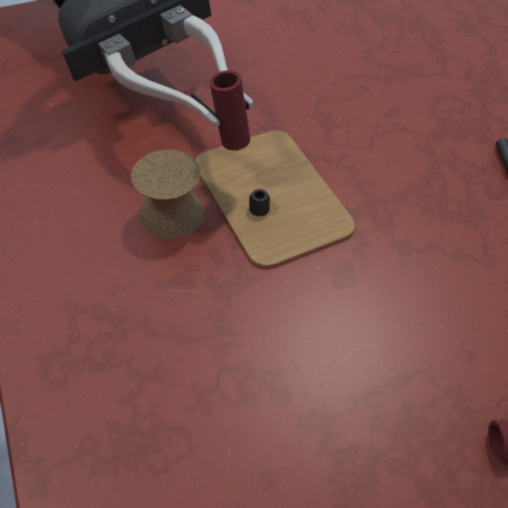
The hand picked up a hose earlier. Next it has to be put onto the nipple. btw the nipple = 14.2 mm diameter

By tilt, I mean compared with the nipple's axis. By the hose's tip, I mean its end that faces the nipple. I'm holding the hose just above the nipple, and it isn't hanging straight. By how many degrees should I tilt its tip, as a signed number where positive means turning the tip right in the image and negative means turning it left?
-7.0°
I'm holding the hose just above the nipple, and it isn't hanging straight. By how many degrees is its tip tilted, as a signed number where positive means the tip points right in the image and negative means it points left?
7.0°
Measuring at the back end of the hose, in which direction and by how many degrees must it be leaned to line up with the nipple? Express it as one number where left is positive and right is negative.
-7.0°
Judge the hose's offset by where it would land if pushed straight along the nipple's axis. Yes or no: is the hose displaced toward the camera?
No
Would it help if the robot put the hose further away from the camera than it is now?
No
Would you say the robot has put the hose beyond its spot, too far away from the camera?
Yes
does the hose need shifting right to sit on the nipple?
yes
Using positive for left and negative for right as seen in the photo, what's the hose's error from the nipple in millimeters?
+15.9 mm
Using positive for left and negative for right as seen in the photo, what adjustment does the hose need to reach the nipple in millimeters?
-15.9 mm
